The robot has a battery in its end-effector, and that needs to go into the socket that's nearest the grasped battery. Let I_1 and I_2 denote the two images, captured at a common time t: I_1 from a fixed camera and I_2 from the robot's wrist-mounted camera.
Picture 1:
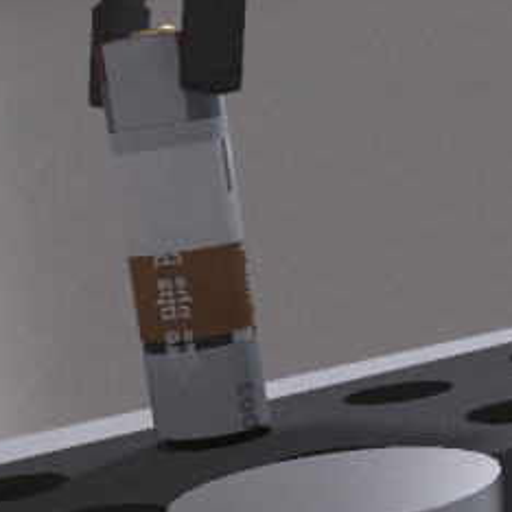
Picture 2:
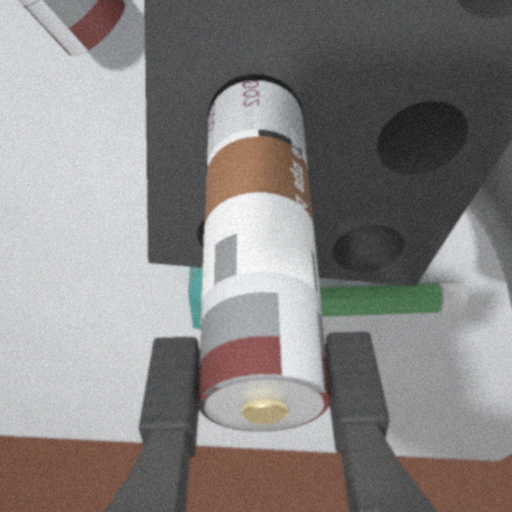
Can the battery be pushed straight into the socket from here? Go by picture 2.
Yes. It's lined up and straight, so slide it straight in.
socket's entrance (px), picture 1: (213, 437)
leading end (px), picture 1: (212, 428)
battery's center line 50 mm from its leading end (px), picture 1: (171, 152)
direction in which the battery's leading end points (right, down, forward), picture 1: [0.15, 0.98, 0.17]
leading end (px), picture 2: (256, 122)
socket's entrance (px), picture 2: (255, 117)
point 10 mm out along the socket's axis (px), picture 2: (256, 147)
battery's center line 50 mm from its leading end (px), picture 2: (261, 304)
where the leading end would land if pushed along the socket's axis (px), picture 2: (255, 117)
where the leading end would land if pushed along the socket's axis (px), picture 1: (214, 437)
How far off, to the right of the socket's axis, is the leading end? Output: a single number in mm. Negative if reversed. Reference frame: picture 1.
0.1
